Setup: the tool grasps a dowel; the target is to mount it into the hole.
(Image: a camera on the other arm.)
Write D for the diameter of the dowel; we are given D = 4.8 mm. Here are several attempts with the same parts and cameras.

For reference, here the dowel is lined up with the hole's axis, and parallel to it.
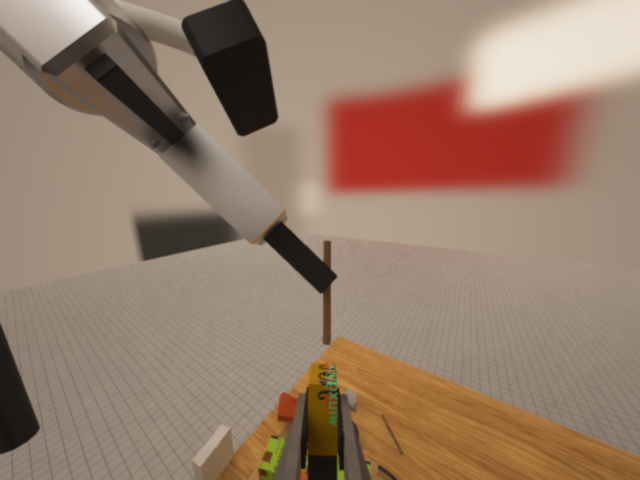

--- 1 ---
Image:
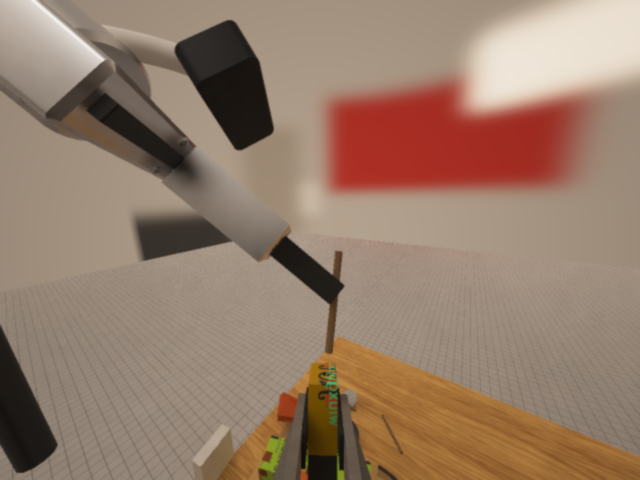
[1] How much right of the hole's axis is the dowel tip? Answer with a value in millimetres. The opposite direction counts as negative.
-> 1.2
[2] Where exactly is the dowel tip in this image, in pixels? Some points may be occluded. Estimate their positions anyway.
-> (328, 352)
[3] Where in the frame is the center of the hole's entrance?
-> (326, 374)

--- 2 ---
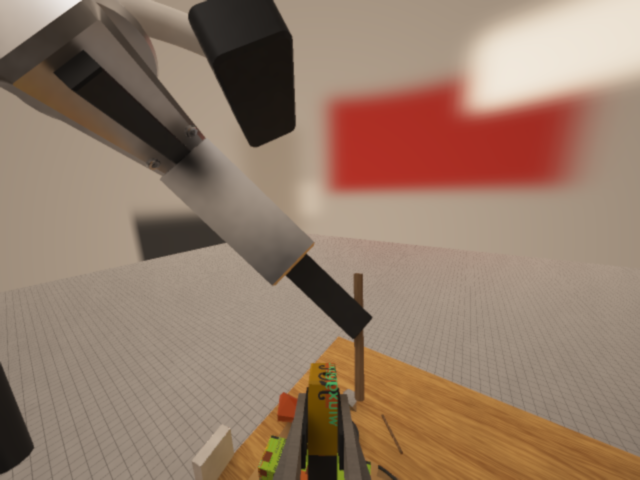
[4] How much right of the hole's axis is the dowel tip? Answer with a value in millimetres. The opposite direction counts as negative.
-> 17.7
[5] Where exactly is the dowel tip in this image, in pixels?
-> (359, 398)
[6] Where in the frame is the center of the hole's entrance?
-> (326, 374)

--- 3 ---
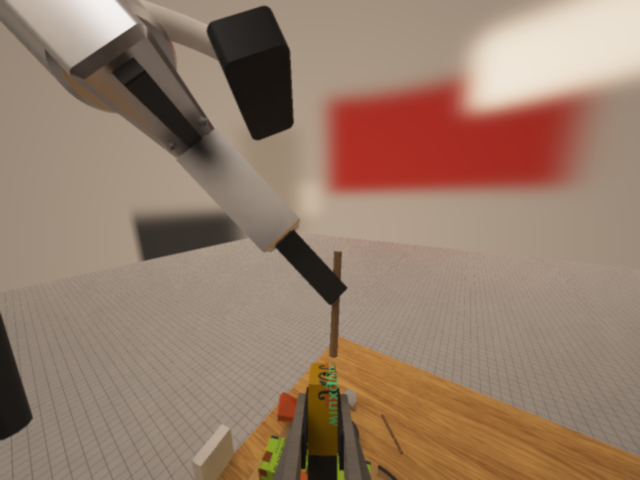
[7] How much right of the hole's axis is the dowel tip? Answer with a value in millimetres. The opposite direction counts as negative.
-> 3.9
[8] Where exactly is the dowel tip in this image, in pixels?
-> (333, 355)
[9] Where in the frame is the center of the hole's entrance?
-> (326, 374)

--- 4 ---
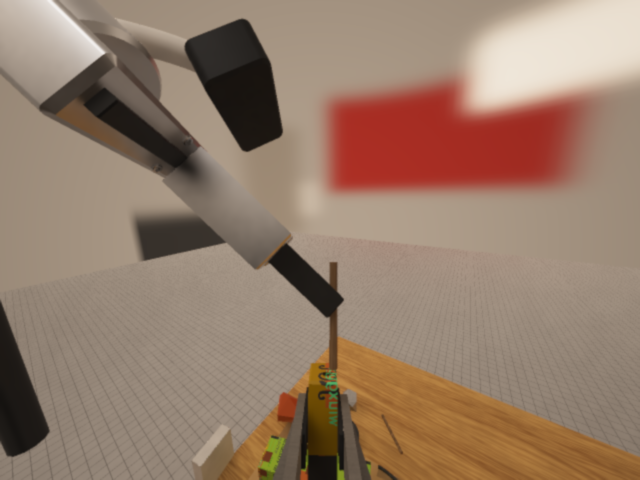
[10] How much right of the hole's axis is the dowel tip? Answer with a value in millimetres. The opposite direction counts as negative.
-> 3.9
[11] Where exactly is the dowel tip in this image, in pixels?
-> (333, 368)
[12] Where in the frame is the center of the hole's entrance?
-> (326, 374)

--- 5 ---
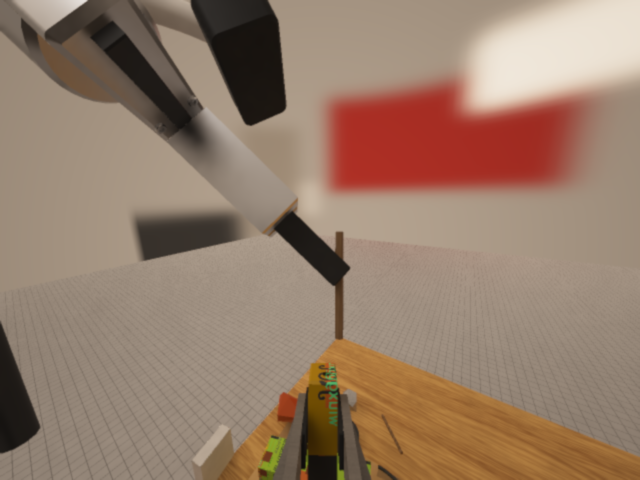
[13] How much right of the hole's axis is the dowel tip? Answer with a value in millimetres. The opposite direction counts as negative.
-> 7.2
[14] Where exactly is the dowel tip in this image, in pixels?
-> (339, 338)
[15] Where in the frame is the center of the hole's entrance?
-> (326, 374)

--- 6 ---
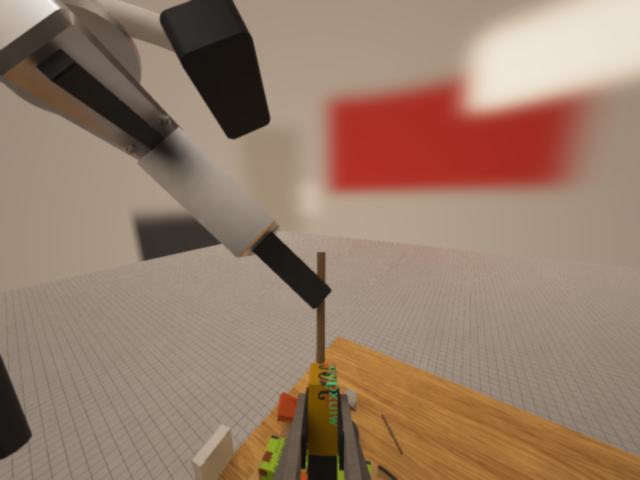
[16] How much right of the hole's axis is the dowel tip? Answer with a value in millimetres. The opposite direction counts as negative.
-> -3.5
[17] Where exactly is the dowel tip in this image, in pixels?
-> (320, 361)
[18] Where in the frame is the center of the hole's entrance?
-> (326, 374)

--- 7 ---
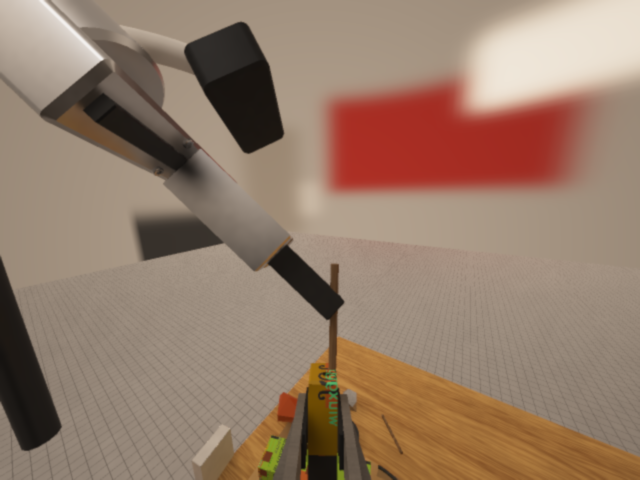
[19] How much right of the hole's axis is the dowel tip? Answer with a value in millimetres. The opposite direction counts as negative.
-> 3.4
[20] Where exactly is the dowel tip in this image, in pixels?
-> (332, 367)
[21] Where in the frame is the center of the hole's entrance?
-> (326, 374)
